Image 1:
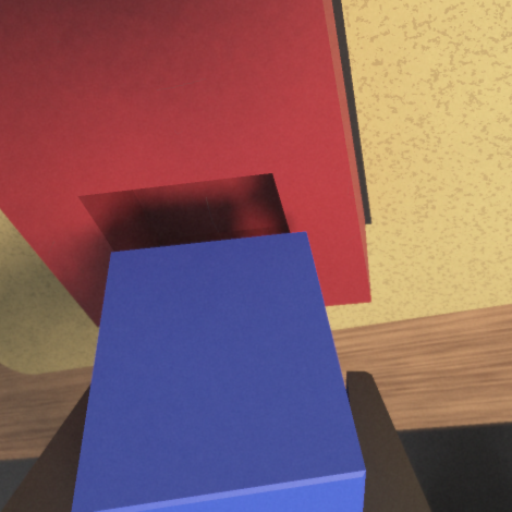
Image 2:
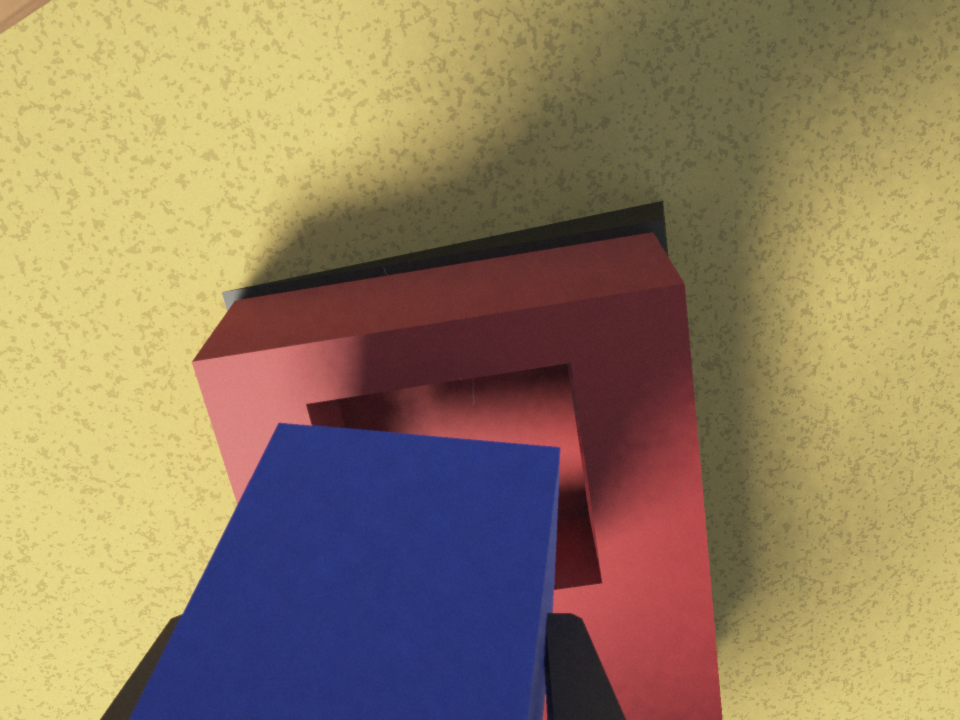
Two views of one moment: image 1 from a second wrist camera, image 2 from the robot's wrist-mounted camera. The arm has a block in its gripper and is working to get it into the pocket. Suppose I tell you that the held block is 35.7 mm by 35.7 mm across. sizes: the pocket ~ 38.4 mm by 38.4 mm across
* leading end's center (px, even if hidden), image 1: (219, 308)
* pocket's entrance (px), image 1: (202, 245)
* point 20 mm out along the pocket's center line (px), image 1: (191, 329)
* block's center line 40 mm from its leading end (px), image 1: (230, 499)
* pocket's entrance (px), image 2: (460, 497)
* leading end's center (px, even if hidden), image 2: (424, 531)
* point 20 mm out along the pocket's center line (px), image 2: (457, 579)
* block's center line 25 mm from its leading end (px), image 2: (382, 692)
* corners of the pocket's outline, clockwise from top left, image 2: (305, 403), (570, 362), (602, 583), (363, 616)
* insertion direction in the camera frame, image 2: [0.00, -0.40, 0.92]
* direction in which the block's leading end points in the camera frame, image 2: [0.15, -0.59, 0.80]
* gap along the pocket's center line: 13.6 mm
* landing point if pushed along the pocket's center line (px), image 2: (429, 480)
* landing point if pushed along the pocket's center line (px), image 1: (225, 254)

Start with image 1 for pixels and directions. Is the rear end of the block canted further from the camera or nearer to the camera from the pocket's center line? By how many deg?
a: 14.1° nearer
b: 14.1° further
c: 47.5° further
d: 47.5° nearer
a

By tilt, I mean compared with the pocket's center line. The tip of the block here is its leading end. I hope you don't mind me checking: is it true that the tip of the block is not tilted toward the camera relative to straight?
Yes

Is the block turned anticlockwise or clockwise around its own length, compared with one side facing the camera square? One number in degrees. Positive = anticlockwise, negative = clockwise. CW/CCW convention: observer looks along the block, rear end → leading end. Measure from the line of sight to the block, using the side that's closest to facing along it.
3.1

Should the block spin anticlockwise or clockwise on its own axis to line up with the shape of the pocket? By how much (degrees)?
anticlockwise, 9.7°

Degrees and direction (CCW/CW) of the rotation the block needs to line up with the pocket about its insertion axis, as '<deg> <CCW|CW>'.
9.7 CCW

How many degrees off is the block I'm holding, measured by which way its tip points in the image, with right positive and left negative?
-6.2°

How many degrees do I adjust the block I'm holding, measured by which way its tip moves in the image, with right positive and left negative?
6.2°

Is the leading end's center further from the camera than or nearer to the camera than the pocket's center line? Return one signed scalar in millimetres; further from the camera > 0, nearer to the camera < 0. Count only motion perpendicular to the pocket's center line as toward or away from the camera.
2.2
